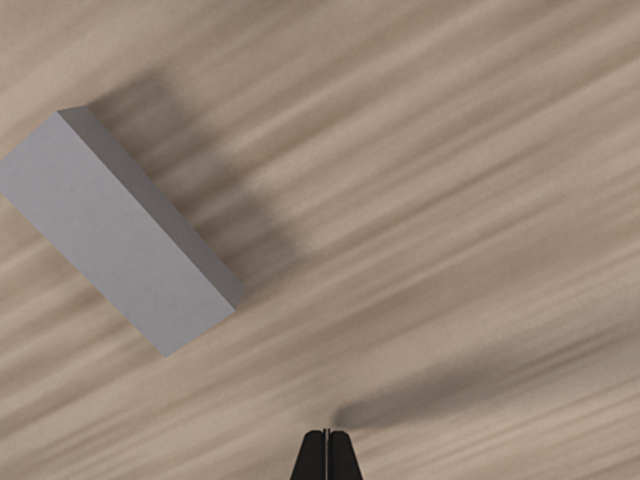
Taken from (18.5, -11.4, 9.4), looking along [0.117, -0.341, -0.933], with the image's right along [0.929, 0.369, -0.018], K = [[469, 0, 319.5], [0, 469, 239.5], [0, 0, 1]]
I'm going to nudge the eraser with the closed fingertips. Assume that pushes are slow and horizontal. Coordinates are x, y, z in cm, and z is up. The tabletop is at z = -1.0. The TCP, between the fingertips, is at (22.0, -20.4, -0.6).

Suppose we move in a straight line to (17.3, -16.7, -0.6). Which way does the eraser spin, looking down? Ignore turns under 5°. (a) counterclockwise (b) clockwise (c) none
a

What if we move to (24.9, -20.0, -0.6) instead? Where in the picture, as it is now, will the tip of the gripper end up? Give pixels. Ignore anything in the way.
(428, 460)

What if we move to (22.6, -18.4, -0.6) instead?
(374, 390)
